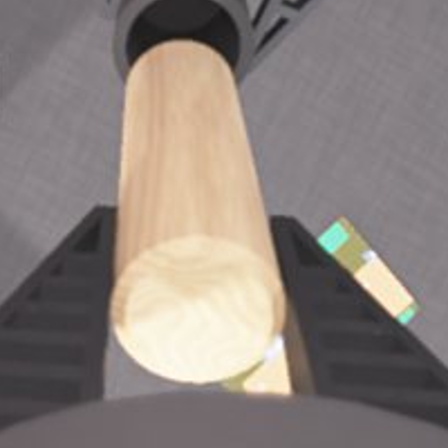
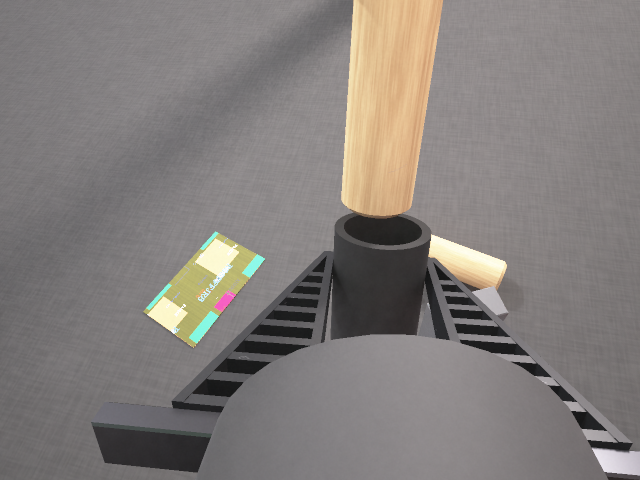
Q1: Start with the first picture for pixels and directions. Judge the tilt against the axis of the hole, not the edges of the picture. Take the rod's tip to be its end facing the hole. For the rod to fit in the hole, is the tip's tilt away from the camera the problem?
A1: Yes
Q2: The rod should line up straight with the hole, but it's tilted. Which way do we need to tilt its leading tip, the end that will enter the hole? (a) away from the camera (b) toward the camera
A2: b
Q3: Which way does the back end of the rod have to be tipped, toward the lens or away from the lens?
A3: Away from the lens
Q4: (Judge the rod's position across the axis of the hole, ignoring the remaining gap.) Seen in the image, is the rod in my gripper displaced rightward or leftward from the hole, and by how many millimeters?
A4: Leftward, 1.1 mm
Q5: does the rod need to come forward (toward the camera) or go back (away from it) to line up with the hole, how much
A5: forward, 8.2 mm
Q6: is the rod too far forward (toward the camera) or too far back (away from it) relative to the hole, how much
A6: too far back, 8.2 mm
